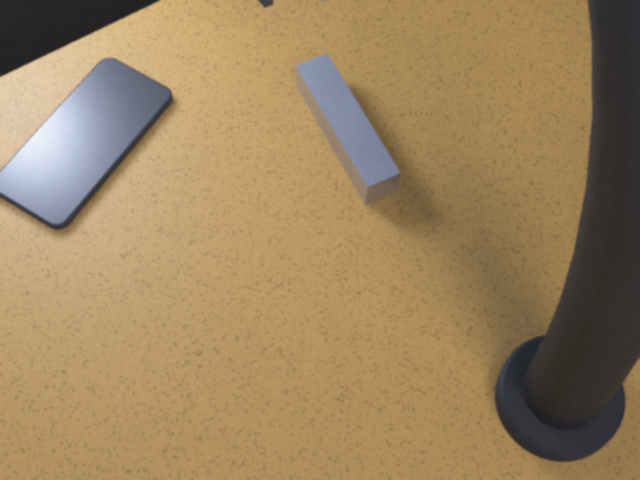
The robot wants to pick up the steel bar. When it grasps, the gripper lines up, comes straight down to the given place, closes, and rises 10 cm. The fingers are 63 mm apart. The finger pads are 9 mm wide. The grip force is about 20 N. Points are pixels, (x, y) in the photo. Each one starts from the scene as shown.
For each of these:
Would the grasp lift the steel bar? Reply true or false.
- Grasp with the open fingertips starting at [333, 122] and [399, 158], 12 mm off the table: false
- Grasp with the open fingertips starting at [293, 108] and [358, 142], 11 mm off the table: false
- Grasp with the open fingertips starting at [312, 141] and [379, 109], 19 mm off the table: true
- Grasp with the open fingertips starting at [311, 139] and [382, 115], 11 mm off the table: true
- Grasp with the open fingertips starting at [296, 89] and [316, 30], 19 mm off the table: false
